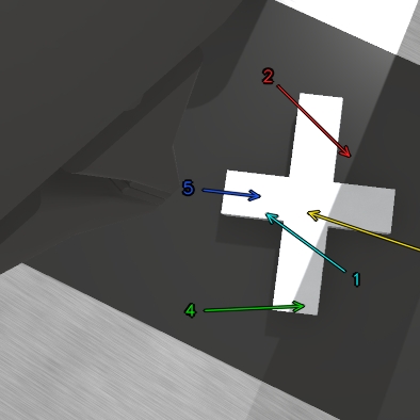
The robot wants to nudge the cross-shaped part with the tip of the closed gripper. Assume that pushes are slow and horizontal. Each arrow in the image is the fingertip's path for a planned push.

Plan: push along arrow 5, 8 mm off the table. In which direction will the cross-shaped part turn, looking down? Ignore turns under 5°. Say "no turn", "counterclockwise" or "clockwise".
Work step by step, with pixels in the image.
The push goes from (203, 189) to (258, 196).
In the image, it goes mostly right.
The center of mass is at (309, 202).
The push's line passes through the center of mass.
Pushing right, through the center of mass, slides it with almost no turn.
Answer: no turn
